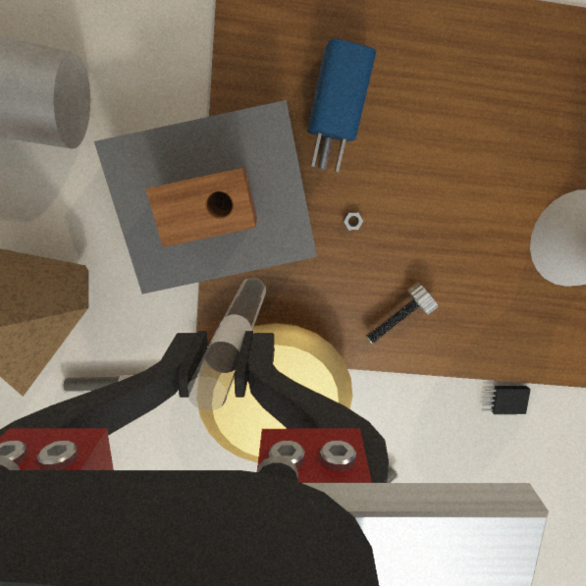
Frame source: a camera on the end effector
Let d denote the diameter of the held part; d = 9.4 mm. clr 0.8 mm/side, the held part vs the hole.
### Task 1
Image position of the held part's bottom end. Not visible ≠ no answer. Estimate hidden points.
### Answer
(253, 288)

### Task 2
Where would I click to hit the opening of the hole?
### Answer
(219, 204)

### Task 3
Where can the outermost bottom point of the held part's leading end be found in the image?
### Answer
(254, 299)

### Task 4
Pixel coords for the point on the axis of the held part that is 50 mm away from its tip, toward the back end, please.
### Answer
(222, 357)

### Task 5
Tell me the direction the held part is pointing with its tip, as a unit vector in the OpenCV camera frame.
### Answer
[0.08, -0.37, 0.92]

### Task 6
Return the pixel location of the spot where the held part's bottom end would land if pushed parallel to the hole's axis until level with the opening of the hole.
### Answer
(256, 266)

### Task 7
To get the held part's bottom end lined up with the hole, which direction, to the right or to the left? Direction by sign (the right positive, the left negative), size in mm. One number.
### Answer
-14.7

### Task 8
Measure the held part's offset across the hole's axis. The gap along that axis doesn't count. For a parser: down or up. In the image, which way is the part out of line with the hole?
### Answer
down

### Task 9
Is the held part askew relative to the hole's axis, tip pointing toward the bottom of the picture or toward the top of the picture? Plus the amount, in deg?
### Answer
up, 6°

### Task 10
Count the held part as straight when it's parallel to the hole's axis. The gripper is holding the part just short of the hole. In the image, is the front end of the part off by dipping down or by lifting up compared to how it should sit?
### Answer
up

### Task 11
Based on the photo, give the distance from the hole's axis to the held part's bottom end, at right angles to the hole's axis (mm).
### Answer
30.4 mm
